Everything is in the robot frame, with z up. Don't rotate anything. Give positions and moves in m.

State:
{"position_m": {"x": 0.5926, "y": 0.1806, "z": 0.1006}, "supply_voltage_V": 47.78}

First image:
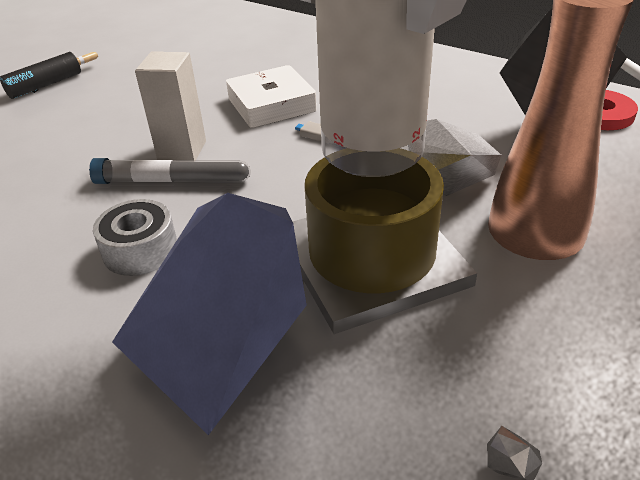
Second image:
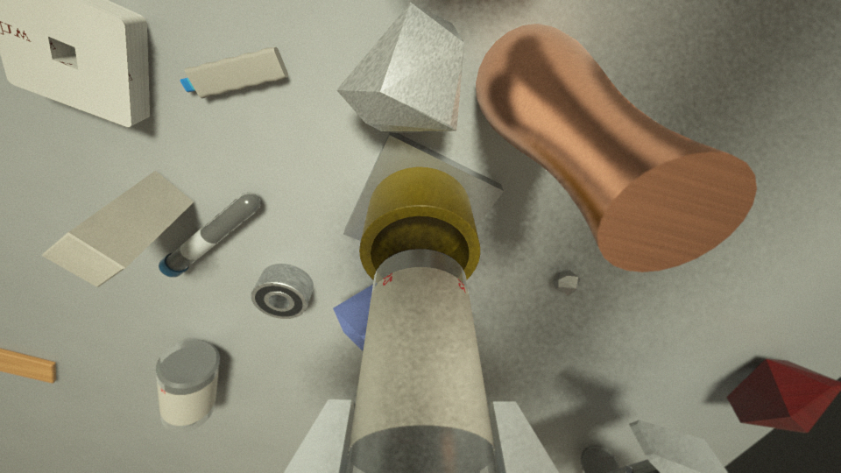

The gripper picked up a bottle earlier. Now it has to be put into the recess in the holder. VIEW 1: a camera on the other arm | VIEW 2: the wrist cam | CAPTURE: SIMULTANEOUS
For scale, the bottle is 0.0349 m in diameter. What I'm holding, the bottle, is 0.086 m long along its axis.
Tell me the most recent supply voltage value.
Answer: 47.78 V
